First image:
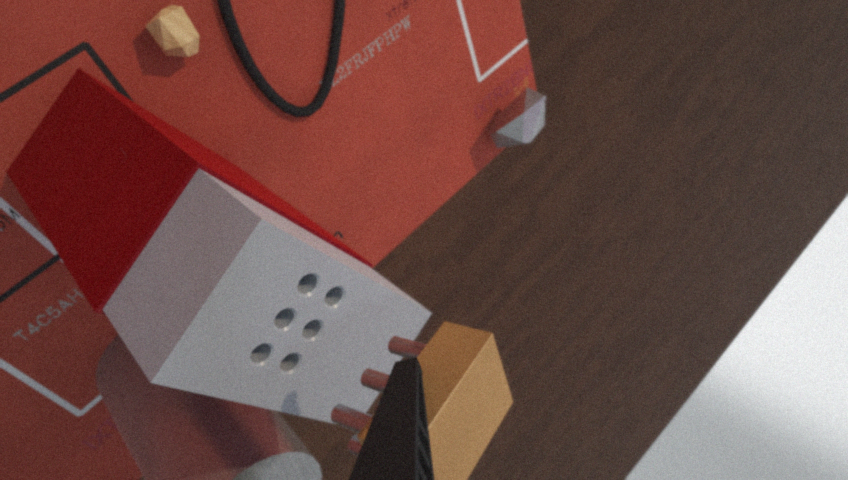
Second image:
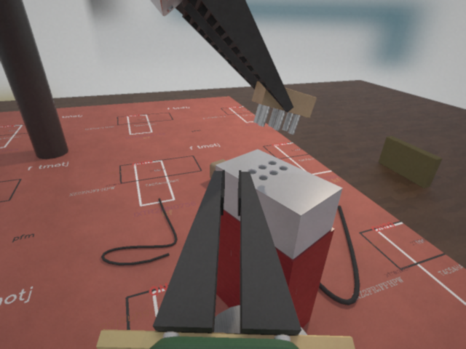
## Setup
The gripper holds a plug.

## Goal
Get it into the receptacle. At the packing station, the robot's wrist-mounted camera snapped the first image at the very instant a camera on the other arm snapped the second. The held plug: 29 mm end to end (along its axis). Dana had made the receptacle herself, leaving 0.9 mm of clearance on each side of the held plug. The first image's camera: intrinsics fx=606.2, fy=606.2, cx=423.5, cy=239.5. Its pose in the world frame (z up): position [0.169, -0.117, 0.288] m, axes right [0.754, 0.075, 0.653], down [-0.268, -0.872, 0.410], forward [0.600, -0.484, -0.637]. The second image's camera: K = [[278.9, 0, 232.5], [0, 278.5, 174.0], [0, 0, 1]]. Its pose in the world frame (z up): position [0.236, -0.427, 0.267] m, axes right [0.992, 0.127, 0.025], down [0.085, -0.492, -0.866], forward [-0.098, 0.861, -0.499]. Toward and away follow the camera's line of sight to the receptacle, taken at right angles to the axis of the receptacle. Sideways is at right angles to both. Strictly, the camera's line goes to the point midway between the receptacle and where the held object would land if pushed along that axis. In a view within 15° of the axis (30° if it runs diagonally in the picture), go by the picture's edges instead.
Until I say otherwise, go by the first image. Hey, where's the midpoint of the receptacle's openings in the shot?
(299,325)
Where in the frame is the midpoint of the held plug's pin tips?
(374,392)
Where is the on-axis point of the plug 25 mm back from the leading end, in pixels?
(454,421)
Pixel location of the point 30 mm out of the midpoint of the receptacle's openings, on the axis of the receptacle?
(358,382)
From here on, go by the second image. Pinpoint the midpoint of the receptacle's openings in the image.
(267,169)
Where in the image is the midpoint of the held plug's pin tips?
(273,128)
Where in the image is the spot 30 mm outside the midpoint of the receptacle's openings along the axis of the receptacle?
(271,134)
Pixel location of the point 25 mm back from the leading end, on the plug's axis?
(284,94)
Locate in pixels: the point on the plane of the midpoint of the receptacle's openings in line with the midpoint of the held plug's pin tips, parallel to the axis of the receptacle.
(269,170)
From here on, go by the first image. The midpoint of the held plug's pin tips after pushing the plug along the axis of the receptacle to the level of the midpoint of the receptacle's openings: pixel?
(302,324)
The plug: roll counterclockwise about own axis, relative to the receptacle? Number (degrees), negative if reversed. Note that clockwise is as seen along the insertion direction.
-31
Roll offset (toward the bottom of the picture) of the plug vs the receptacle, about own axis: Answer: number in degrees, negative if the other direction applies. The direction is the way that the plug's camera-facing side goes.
-31
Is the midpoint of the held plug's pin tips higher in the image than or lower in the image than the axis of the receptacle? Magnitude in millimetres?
higher, 0.8 mm
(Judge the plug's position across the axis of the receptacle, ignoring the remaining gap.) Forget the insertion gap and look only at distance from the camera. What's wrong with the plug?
Too far from the camera.
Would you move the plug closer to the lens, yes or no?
Yes
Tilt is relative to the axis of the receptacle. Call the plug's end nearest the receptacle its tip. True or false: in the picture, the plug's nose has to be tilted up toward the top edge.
True
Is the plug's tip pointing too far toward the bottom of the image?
Yes
